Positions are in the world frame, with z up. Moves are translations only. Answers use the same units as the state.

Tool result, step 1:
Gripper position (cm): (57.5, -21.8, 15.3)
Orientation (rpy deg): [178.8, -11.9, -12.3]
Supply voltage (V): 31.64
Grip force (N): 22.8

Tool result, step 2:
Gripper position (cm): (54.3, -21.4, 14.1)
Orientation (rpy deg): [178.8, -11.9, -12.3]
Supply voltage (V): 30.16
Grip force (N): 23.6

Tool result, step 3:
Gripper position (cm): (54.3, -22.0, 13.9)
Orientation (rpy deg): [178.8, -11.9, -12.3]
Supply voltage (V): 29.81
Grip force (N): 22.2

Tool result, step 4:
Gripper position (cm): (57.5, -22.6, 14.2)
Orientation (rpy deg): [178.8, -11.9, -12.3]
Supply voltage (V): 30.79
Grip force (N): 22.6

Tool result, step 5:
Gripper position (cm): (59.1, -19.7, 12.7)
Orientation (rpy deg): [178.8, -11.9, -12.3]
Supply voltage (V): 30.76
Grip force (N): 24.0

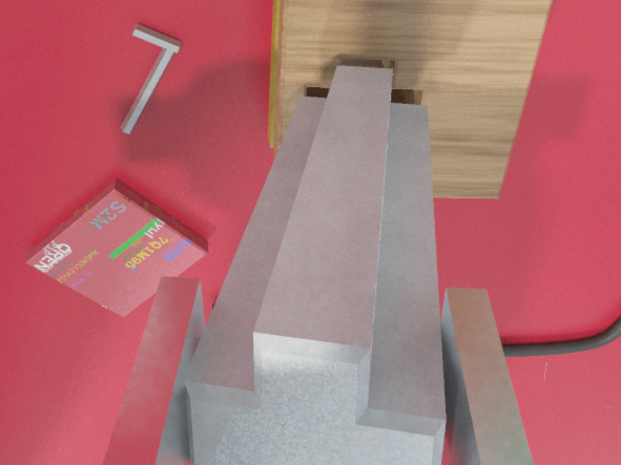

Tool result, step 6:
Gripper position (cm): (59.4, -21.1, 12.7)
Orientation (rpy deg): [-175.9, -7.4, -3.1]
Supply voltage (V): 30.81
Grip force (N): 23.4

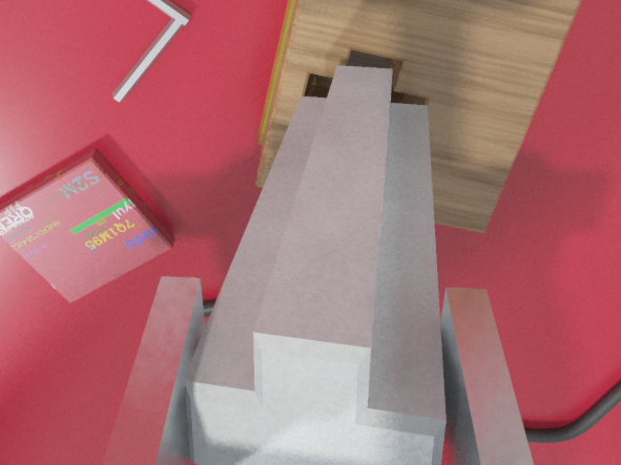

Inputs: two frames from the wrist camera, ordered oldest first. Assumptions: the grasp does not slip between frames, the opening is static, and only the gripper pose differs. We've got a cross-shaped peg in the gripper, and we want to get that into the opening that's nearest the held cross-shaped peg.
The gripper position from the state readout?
(59.4, -21.1, 12.7)
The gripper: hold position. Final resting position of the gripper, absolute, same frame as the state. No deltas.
(59.4, -21.1, 12.7)
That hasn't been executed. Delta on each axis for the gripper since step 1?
(1.9, 0.7, -2.6)
